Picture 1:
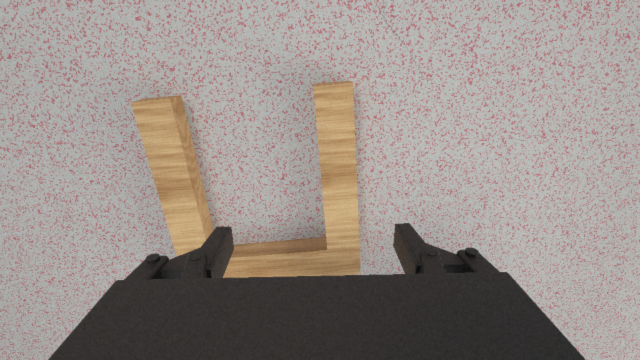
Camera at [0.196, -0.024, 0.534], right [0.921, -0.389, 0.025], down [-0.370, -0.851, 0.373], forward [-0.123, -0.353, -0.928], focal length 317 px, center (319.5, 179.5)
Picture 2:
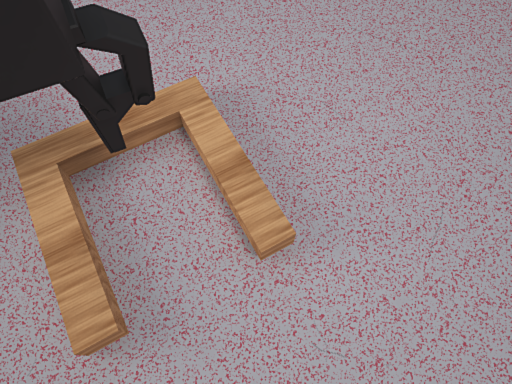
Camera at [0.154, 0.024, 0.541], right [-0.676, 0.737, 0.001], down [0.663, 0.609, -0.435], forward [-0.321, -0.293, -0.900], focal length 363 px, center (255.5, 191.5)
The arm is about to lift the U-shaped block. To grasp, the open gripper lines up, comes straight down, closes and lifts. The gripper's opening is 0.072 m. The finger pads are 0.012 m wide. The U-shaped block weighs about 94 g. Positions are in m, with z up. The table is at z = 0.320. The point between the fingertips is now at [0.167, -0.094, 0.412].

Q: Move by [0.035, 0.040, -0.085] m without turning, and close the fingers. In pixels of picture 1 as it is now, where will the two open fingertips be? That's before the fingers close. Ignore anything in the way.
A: [281, 96] and [393, 95]

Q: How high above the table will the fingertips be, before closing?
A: 0.007 m

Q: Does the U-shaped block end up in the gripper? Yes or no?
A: Yes

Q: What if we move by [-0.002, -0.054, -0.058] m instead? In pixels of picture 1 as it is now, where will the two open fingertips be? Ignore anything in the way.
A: [288, 255] and [394, 252]

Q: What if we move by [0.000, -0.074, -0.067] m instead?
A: [303, 268] and [402, 266]

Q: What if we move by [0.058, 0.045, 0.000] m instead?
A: [313, 89] and [504, 87]

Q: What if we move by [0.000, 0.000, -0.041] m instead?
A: [249, 198] and [376, 196]

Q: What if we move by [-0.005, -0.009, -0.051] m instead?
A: [251, 206] and [370, 204]

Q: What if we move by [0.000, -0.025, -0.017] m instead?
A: [263, 257] and [400, 255]

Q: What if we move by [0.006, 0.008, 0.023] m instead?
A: [222, 247] and [417, 243]
